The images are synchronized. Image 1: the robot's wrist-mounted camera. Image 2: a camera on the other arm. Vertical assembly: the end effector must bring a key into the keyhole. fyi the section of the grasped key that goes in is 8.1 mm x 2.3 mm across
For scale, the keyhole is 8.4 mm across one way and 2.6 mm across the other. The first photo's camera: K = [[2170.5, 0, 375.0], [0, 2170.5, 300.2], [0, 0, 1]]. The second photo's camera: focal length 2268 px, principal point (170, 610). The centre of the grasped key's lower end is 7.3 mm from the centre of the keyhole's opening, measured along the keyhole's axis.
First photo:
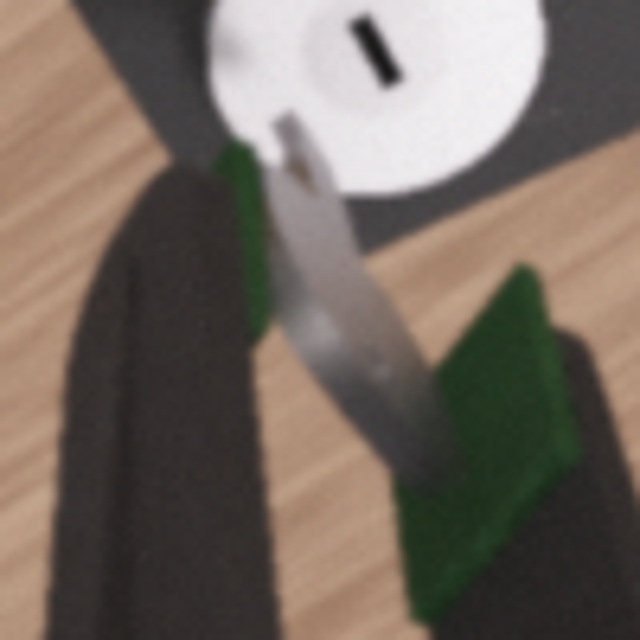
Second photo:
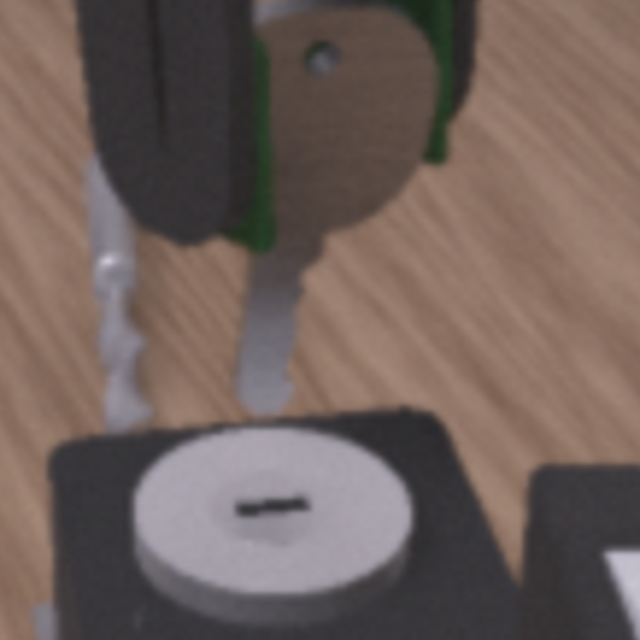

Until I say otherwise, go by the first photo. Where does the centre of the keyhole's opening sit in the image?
(376, 51)
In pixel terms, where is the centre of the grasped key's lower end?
(292, 126)
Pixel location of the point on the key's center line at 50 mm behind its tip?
(374, 415)
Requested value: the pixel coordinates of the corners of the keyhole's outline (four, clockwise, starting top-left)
(344, 22), (369, 10), (408, 80), (383, 92)
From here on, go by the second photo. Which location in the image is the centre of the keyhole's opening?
(272, 507)
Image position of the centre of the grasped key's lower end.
(264, 407)
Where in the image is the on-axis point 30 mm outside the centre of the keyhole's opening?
(279, 276)
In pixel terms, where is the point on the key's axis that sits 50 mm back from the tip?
(321, 8)
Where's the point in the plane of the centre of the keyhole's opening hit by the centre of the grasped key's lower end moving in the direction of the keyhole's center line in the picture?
(263, 460)
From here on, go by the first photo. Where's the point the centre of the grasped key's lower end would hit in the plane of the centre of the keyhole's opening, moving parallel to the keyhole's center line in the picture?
(286, 87)
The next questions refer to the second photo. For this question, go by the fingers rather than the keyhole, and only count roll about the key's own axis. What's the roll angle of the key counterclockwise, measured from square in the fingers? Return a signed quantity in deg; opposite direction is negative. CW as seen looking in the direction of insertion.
-26
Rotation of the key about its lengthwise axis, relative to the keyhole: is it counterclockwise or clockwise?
counterclockwise
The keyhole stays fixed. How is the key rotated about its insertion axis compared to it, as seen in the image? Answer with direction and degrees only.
counterclockwise 7 degrees
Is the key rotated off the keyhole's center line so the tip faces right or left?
left
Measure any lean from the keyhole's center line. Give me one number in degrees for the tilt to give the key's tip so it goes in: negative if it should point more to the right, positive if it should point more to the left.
-5°
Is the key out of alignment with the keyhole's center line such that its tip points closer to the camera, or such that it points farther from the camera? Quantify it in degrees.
farther, 4 deg
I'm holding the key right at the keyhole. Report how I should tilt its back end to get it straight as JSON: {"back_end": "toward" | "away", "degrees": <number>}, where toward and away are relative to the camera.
{"back_end": "away", "degrees": 4}
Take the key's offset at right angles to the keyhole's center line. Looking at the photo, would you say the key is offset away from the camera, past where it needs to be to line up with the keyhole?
Yes
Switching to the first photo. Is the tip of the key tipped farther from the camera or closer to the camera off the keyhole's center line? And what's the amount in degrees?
farther, 5 deg
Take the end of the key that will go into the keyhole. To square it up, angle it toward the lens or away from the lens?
Toward the lens
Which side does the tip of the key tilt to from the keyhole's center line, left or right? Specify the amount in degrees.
left, 3 deg
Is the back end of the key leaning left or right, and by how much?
Right, 3°
